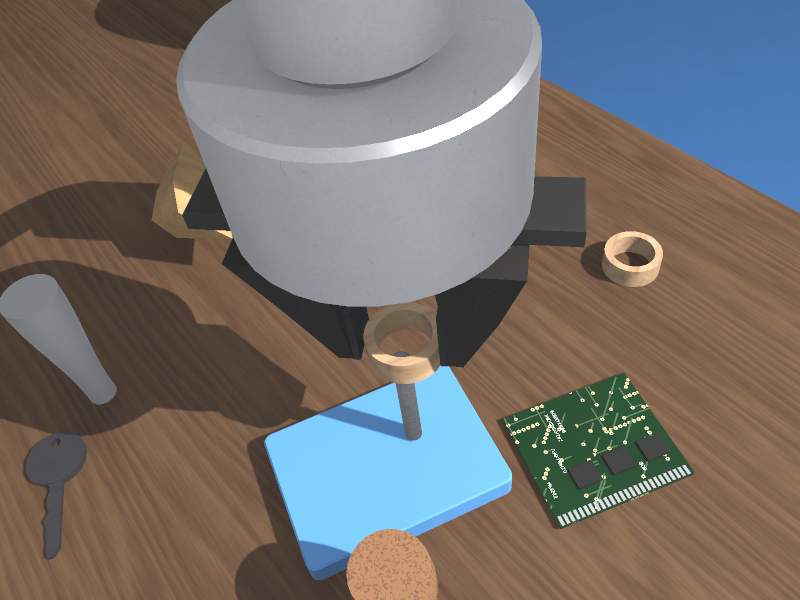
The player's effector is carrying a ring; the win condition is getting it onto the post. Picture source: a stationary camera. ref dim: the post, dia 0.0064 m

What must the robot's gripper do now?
It's lined up and straight, so guide it straight on.
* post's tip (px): (400, 357)
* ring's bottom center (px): (406, 352)
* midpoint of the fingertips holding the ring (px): (404, 344)
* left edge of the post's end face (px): (394, 358)
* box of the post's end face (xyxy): [394, 352, 406, 362]
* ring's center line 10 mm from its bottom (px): (403, 333)
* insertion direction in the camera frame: [0.10, 0.64, 0.76]
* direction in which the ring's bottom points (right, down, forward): [0.10, 0.64, 0.76]
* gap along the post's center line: 1 mm
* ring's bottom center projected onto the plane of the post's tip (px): (406, 354)
